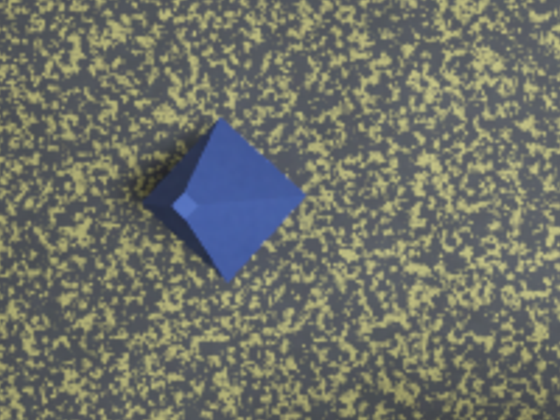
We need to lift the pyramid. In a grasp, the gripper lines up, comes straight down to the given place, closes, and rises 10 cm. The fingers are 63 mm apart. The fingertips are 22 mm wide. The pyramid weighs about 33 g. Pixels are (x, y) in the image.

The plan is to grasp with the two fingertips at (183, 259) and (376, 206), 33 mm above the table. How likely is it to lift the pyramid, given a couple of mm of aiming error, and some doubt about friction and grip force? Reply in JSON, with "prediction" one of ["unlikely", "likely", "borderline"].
{"prediction": "unlikely"}
